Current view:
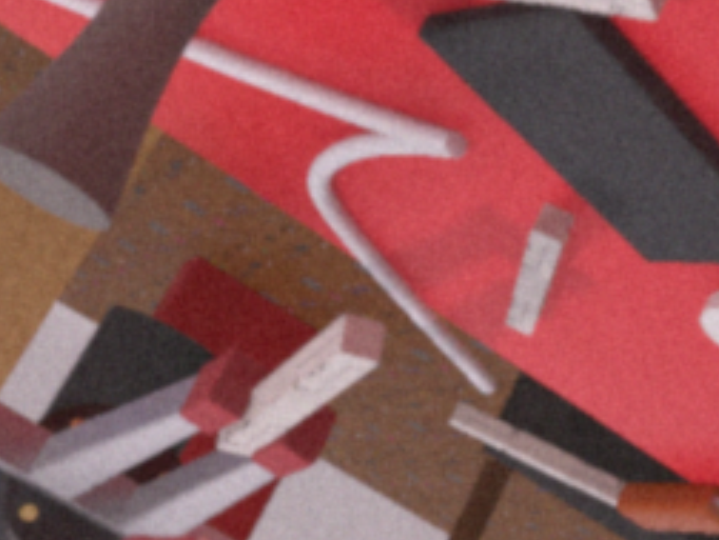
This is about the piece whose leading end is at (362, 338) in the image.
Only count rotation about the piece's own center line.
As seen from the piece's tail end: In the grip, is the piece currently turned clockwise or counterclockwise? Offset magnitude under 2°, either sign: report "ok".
Clockwise
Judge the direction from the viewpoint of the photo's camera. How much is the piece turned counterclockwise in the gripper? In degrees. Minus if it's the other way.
17
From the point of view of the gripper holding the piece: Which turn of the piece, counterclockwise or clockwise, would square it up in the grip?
Counterclockwise
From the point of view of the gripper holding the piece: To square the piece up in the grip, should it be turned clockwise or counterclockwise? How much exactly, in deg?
Counterclockwise, 17°
